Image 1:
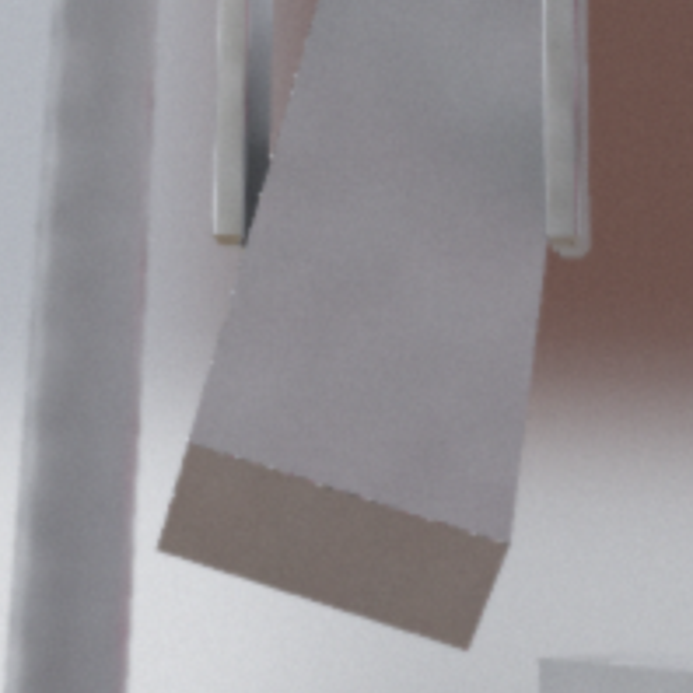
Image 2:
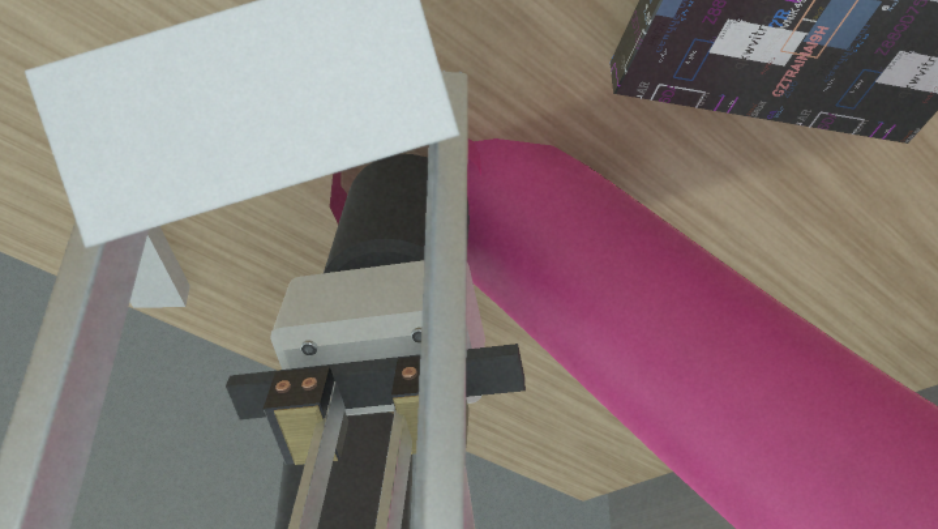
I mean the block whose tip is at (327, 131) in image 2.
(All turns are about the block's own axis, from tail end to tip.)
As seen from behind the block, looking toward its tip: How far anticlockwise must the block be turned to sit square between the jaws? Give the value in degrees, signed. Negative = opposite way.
-21
